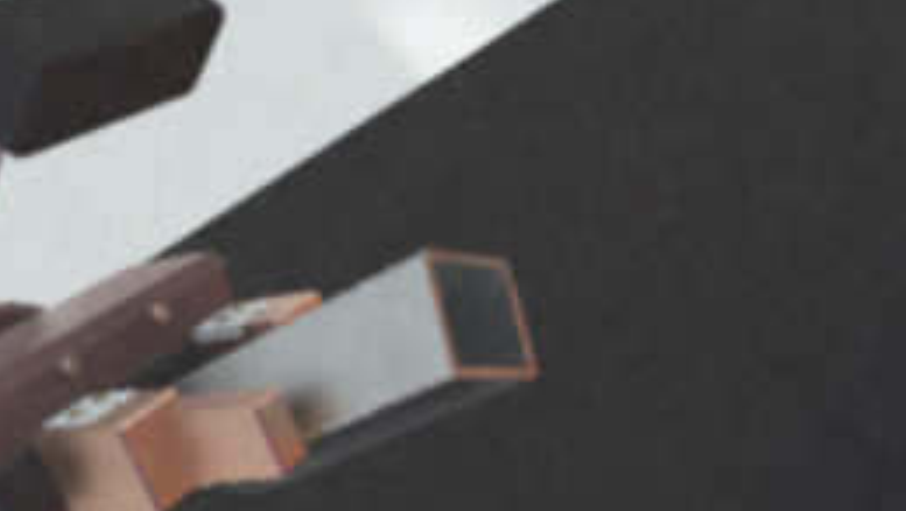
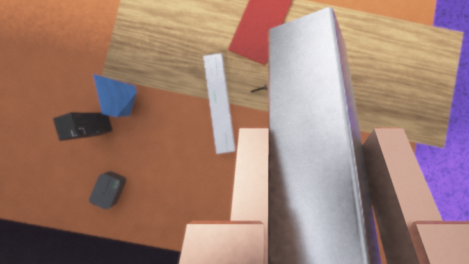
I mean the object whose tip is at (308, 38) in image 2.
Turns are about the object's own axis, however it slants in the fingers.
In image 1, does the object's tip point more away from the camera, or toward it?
Toward
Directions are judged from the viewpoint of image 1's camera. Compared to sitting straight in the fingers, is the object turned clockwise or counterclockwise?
Clockwise
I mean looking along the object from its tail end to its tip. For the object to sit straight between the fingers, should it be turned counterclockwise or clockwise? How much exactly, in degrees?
28 degrees clockwise
